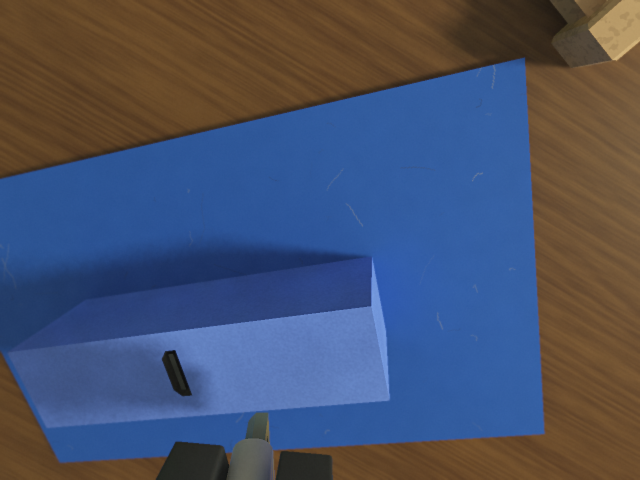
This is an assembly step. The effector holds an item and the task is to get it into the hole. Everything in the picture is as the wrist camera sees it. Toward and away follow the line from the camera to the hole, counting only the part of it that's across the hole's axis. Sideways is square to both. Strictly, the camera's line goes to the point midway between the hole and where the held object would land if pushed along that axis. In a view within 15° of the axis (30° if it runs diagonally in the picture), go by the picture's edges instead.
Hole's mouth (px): (175, 374)
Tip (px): (259, 436)
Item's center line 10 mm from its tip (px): (254, 475)
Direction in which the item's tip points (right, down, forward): [-0.03, -0.31, 0.95]
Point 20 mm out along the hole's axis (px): (131, 434)
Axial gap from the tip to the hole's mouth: 12.3 mm
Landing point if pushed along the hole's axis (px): (272, 398)
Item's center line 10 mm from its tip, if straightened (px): (246, 475)

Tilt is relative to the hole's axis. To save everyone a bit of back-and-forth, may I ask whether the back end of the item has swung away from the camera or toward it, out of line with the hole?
Toward

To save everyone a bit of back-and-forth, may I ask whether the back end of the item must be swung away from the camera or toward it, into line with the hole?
Away

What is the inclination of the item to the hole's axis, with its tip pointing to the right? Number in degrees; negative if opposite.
-8

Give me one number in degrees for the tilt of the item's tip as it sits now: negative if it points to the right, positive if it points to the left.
+8°

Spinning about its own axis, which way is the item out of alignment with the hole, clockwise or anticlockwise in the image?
It's out clockwise.

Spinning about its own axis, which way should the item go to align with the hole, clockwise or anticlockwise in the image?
It should go anticlockwise.
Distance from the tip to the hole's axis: 26.3 mm
